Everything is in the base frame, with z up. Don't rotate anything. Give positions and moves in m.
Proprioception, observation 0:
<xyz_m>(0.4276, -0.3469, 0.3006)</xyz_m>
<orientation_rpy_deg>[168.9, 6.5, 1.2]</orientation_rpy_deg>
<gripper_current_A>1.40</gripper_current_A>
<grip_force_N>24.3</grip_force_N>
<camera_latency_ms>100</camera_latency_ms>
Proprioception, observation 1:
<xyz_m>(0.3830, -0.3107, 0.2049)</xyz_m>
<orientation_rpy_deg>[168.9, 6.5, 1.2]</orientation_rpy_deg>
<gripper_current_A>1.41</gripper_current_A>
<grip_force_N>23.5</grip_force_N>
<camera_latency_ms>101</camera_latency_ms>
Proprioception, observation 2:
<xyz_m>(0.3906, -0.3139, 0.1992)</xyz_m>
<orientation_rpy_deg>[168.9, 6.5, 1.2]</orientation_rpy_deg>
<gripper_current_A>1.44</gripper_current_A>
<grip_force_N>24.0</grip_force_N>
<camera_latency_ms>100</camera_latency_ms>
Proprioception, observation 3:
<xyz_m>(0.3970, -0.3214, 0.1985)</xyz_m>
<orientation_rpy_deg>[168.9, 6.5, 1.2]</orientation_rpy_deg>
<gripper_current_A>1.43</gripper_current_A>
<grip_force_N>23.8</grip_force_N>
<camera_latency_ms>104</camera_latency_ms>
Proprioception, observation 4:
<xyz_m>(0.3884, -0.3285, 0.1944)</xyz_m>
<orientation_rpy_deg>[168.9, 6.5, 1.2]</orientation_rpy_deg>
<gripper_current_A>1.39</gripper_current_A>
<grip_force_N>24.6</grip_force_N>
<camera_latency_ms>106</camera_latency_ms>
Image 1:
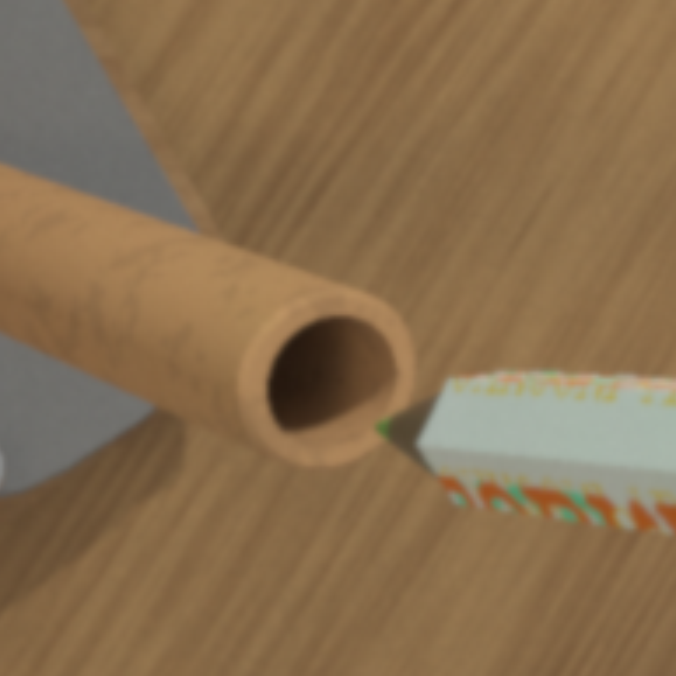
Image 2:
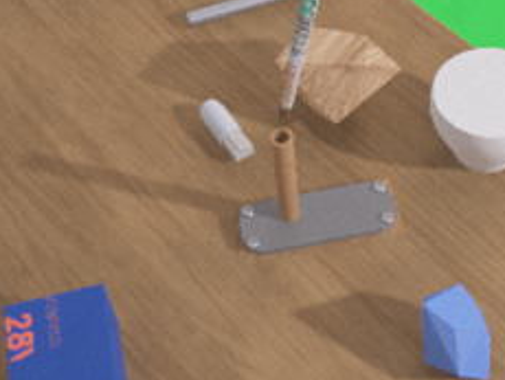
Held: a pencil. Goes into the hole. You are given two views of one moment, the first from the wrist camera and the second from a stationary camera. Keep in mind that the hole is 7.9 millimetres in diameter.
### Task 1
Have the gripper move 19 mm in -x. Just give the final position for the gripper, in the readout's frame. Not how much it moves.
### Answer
(0.3694, -0.3285, 0.1944)
